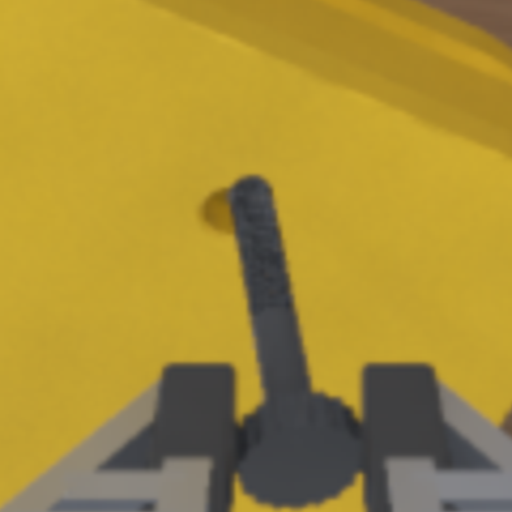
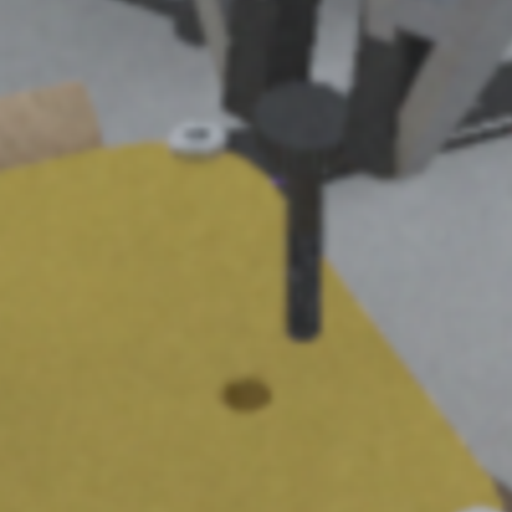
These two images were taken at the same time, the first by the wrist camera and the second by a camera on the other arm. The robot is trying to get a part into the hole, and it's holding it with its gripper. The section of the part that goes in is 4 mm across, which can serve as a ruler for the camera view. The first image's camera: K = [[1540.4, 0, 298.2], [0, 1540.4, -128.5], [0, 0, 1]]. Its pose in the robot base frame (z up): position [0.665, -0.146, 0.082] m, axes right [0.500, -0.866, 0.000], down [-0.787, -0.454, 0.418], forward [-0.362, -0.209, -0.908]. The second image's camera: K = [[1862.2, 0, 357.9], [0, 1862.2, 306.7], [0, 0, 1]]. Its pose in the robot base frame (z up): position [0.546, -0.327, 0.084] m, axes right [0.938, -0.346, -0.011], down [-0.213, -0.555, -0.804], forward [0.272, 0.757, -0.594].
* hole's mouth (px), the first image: (229, 214)
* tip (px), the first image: (249, 190)
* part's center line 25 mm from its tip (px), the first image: (293, 421)
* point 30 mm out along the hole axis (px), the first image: (213, 460)
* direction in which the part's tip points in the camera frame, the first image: [-0.16, -0.52, 0.84]
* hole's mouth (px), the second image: (246, 392)
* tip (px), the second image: (302, 330)
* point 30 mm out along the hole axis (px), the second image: (230, 139)
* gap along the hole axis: 5.2 mm
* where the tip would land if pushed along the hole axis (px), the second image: (303, 370)
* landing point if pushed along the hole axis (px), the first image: (251, 156)

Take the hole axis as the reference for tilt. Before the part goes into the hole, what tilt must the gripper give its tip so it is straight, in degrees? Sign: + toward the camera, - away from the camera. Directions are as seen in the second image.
+11°

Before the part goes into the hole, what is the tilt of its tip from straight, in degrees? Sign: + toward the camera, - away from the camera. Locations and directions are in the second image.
-11°

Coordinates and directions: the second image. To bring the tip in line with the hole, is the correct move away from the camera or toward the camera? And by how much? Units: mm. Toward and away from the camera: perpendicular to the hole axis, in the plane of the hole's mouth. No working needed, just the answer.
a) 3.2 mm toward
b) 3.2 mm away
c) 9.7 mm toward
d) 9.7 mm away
a

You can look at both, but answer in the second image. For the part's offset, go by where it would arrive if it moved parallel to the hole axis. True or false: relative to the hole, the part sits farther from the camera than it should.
True

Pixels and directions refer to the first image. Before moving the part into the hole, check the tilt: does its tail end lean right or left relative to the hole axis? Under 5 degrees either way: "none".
right
